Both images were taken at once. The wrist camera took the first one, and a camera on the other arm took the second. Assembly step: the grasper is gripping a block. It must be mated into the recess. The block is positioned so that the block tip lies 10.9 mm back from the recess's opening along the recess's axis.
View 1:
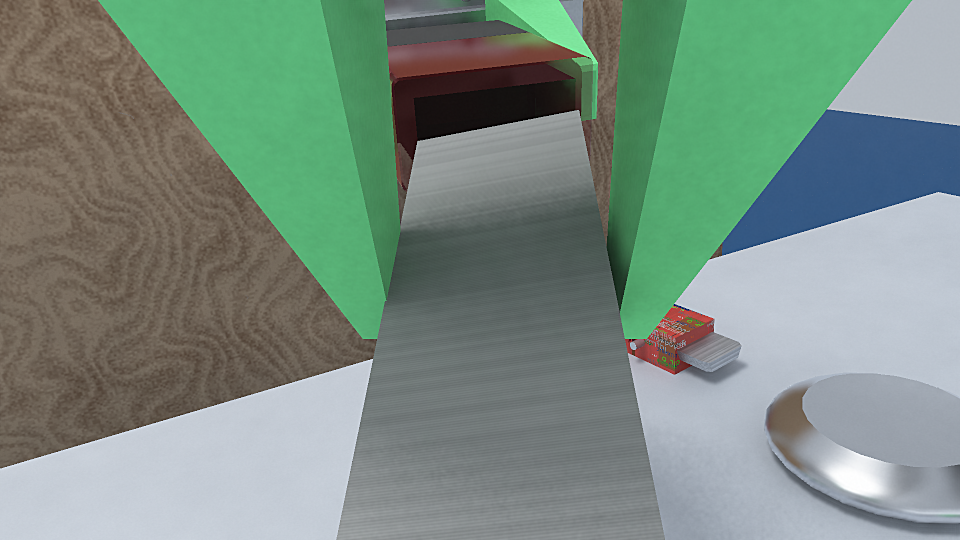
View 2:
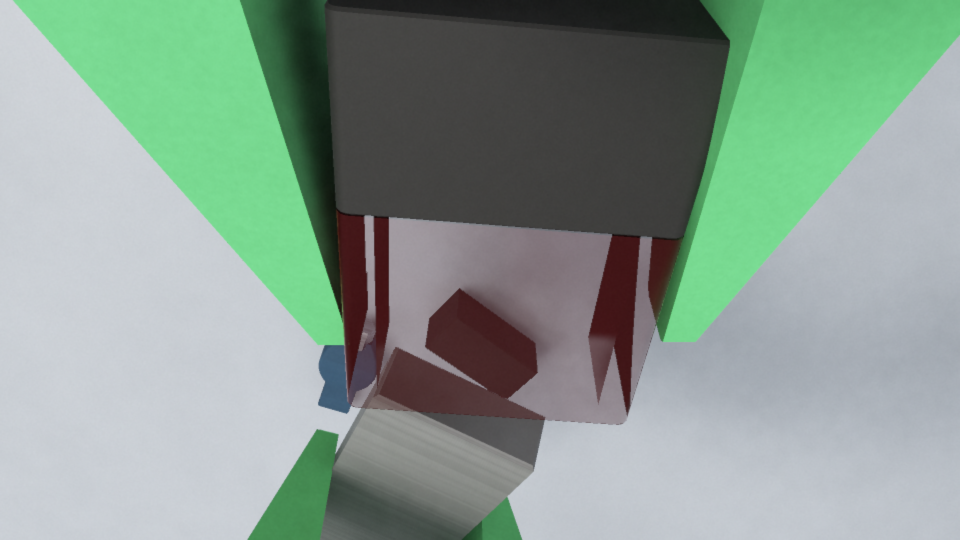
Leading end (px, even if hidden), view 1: (503, 151)
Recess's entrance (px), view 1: (498, 125)
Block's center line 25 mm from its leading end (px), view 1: (503, 238)
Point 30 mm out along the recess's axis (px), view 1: (563, 179)
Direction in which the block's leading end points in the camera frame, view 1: [0.02, -0.62, 0.79]
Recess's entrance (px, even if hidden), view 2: (488, 362)
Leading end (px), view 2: (464, 406)
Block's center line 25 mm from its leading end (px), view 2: (413, 472)
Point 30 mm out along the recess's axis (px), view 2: (473, 488)
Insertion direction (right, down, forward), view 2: [0.08, -0.79, -0.61]
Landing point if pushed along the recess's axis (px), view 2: (469, 355)
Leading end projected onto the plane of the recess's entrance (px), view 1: (483, 134)

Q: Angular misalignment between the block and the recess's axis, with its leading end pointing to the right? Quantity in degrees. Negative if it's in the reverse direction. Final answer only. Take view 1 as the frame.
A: 18

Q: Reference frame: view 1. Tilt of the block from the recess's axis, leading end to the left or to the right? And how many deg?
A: 18° right

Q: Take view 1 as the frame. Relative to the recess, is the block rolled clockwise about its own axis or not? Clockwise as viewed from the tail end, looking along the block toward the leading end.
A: No

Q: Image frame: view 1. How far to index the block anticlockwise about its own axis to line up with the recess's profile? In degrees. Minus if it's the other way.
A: -11

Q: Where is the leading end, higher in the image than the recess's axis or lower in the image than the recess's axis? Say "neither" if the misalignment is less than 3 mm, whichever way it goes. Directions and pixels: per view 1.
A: neither

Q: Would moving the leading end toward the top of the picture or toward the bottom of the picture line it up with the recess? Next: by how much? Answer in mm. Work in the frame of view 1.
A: 1.3 mm up

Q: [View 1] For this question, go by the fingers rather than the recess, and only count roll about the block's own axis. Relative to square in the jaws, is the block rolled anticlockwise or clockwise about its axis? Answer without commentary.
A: Anticlockwise

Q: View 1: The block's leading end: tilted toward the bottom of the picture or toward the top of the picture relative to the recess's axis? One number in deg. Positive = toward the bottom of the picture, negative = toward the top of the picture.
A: -11

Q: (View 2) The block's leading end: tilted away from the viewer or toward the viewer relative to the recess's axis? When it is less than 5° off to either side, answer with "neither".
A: Toward

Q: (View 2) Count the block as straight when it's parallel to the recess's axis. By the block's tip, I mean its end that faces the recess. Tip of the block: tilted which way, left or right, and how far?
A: 19° to the right

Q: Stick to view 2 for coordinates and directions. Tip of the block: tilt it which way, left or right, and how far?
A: 19° to the left
